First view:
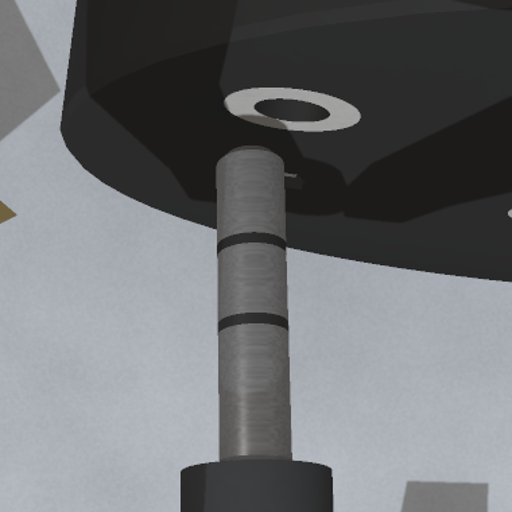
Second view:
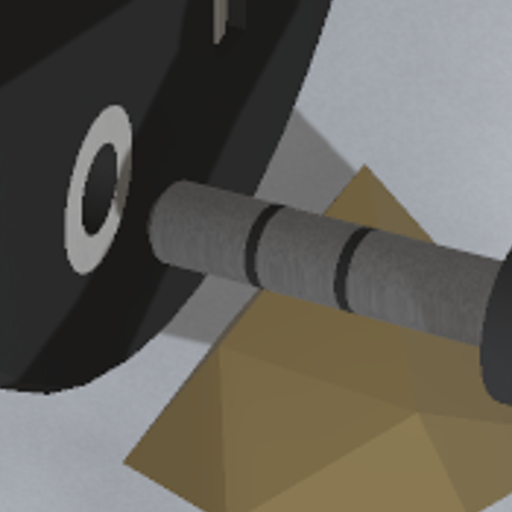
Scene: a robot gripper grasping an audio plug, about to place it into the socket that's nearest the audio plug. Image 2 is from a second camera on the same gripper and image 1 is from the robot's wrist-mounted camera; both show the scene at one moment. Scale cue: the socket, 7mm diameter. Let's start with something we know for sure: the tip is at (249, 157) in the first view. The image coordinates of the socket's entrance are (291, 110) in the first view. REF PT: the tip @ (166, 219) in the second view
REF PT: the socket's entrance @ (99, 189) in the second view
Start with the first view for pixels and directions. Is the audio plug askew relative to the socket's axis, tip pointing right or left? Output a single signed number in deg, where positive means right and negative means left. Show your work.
Tip at (249, 157)
30 mm back along its center line: (255, 471)
If it were straight, that would be at (206, 470)
The difference has a component of 47.9 px right
At about 10.98 px/mm, that's 47.9 / 10.98 = 4.4 mm
Its back end leans asin(4.4 / 30) = 8° that way, so its tip points left
=> -8
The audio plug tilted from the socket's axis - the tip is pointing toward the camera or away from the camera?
Away
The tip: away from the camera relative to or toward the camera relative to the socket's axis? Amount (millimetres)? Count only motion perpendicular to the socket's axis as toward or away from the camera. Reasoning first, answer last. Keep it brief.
The first view: tip at (249, 157), socket at (291, 110)
The second view: tip at (166, 219), socket at (99, 189)
Let g be the gap along the axis, d the offset away from the first view's camera, and s the offset to the right in the first view
s ≈ -3.3 mm
In the first view it looks 4.6 mm out along the axis: 0.96 g + 0.28 d + 0.01 s = 4.6
In the second view it looks 1.2 mm across the axis (down is positive): -0.63 d - 0.78 s = 1.2
Solving: g = 4.2 mm, d = 2.2 mm
=> Away, 2.2 mm
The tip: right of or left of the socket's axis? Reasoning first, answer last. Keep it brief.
Tip at (249, 157), socket at (291, 110)
Gap along the axis ≈ 4.1 mm
Pushed straight in, it lands at (255, 113)
Its miss has a component of 35.2 px left
Scale that way ≈ 10.77 px/mm
Offset = 35.2 / 10.77 = 3.3 mm
=> Left
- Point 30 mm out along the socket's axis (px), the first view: (247, 434)
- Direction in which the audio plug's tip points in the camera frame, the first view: [0.00, -0.97, 0.23]
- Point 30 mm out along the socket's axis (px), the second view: (500, 271)
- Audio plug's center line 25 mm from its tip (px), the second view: (461, 296)
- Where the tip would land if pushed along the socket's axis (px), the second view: (112, 208)
